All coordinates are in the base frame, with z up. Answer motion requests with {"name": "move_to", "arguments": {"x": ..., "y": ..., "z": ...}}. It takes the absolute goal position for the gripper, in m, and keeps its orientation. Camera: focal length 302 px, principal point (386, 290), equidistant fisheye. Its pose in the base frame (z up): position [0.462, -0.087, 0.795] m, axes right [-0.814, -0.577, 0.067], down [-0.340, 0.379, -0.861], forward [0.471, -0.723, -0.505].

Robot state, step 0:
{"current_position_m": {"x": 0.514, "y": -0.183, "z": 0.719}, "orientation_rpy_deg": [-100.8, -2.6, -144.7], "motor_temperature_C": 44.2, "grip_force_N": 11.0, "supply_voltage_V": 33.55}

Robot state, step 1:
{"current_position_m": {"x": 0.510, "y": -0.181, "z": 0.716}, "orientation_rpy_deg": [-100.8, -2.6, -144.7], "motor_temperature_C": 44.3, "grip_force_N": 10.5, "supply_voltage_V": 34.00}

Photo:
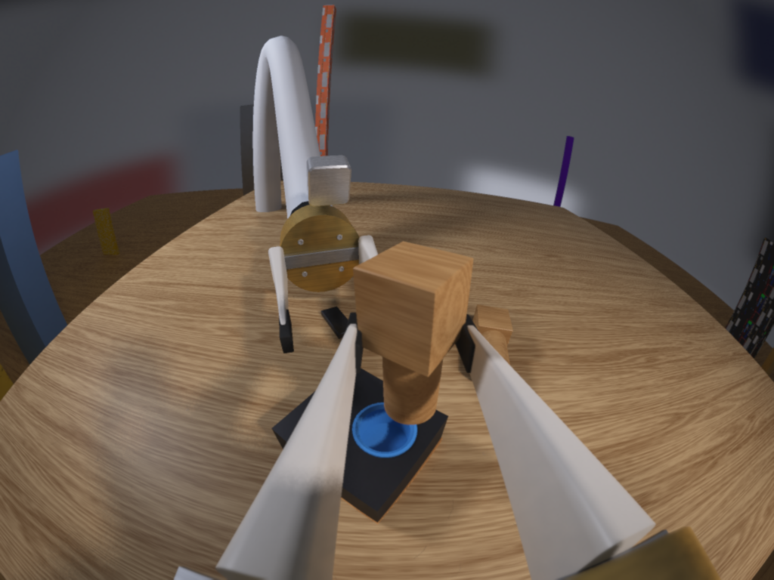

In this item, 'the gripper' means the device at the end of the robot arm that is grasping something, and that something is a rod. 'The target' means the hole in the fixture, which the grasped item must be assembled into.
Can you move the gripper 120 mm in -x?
{"name": "move_to", "arguments": {"x": 0.390, "y": -0.181, "z": 0.716}}
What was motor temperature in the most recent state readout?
44.3 C
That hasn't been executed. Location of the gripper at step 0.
{"x": 0.514, "y": -0.183, "z": 0.719}
